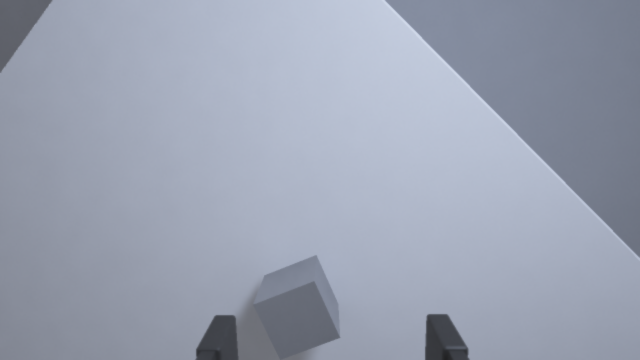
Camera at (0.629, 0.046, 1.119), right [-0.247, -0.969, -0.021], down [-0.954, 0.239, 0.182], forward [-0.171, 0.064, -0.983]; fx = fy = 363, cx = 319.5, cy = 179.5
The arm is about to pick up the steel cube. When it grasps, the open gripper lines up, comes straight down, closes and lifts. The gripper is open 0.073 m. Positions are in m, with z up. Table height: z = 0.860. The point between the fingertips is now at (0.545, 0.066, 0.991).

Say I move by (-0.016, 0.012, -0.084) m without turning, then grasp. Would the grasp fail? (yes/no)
yes

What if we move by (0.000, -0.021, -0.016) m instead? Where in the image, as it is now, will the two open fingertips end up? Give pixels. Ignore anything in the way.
(292, 305) and (463, 304)

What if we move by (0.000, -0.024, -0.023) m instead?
(301, 295) and (466, 294)

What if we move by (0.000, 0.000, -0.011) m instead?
(243, 322) and (418, 321)

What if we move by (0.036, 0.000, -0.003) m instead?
(211, 250) and (404, 248)

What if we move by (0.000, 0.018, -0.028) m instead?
(216, 310) and (372, 309)

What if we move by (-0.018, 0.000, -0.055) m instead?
(271, 306) and (404, 305)

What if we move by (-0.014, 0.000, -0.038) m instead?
(263, 315) and (410, 315)
